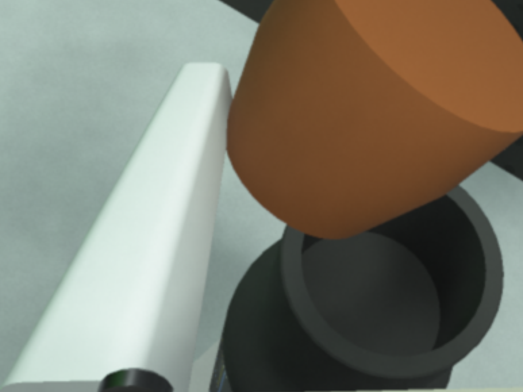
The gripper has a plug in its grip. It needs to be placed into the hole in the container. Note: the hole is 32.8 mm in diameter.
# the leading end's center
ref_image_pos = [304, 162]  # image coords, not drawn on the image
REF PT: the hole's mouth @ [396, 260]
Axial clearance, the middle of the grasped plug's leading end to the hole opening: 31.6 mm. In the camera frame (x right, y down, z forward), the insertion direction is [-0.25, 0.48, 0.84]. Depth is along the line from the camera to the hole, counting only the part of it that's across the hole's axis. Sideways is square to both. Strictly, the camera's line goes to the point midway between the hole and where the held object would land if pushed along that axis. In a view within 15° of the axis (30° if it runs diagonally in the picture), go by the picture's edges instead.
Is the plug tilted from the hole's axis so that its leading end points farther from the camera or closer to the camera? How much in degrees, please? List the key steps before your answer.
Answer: Leading end at [304, 162]
20 mm back along its center line: [391, 67]
If it were straight, that would be at [328, 89]
The difference has a component of 60.3 px farther from the camera
At about 6.97 px/mm, that's 60.3 / 6.97 = 8.7 mm
Its back end leans asin(8.7 / 20) = 26° that way, so its leading end points closer to the camera
Final answer: 26° closer
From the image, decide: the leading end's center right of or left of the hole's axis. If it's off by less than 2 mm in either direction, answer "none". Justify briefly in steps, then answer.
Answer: Leading end at [304, 162], hole at [396, 260]
Gap along the axis ≈ 31.6 mm
Pushed straight in, it lands at [277, 243]
Its miss has a component of 113.0 px left
Scale that way ≈ 5.87 px/mm
Offset = 113.0 / 5.87 = 19.3 mm
Final answer: Left
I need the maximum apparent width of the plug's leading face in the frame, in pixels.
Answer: 180
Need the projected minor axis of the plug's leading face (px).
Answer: 110
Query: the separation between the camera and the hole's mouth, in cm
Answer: 14.6 cm
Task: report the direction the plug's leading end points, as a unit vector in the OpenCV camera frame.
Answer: [-0.61, 0.62, 0.49]
